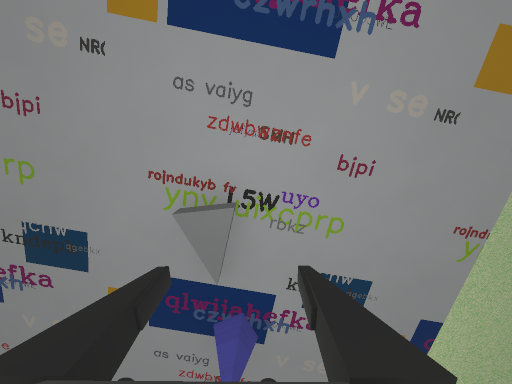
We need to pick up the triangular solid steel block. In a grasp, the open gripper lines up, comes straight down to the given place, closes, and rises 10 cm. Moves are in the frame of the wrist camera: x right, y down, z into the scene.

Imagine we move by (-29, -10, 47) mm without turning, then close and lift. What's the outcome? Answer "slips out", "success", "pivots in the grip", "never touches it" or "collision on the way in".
success

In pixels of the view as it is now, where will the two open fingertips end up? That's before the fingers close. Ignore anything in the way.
(162, 237) and (249, 236)

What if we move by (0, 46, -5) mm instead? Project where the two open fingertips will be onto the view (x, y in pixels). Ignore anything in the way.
(166, 364) and (299, 364)

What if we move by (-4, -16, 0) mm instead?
(164, 246) and (291, 245)

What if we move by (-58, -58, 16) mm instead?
(94, 177) and (203, 175)

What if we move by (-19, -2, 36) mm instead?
(167, 252) and (262, 251)
